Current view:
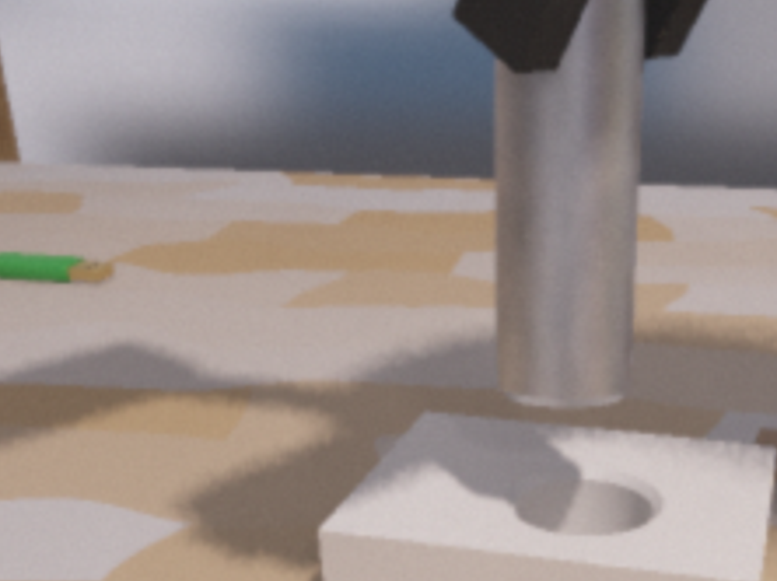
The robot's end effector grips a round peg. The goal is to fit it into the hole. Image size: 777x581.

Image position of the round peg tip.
(563, 395)

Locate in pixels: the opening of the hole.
(584, 499)

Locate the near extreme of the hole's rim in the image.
(584, 531)

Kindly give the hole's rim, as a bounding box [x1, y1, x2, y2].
[515, 471, 653, 531]

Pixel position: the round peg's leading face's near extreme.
(562, 407)

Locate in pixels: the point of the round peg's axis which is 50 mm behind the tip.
(568, 117)

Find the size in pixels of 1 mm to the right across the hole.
4.9

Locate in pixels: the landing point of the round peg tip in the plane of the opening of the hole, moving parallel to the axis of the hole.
(561, 500)

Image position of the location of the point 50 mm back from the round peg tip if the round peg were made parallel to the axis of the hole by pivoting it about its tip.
(569, 120)

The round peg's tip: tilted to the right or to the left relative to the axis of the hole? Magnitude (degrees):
0°

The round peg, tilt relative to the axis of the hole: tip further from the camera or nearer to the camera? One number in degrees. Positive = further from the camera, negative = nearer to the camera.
-9

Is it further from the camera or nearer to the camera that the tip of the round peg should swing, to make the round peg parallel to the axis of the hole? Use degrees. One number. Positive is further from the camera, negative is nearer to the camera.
9

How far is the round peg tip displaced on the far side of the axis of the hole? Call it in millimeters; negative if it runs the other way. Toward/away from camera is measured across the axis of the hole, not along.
-0.8

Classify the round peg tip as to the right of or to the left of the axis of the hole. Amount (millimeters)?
Left, 4.5 mm

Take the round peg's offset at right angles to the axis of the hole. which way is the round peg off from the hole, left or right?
left

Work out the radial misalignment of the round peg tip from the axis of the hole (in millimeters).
4.6 mm
